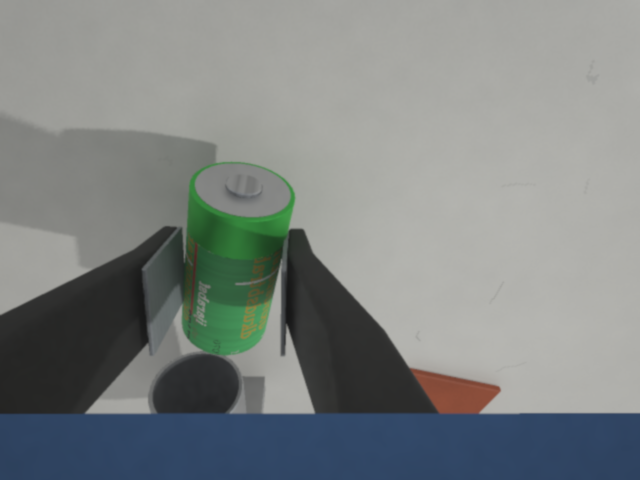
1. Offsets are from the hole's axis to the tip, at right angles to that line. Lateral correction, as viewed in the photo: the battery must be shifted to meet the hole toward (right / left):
Left

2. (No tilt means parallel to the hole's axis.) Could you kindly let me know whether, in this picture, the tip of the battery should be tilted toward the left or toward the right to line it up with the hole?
The tip should be tilted toward the right.

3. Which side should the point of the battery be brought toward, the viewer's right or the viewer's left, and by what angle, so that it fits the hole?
The viewer's right, 10°

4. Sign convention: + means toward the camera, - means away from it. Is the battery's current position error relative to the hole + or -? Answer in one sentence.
The error is -.

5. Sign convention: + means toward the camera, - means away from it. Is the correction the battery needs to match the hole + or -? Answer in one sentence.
The correction is +.

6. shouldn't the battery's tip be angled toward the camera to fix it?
yes

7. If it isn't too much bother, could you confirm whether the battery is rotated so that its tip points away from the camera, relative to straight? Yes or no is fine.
Yes
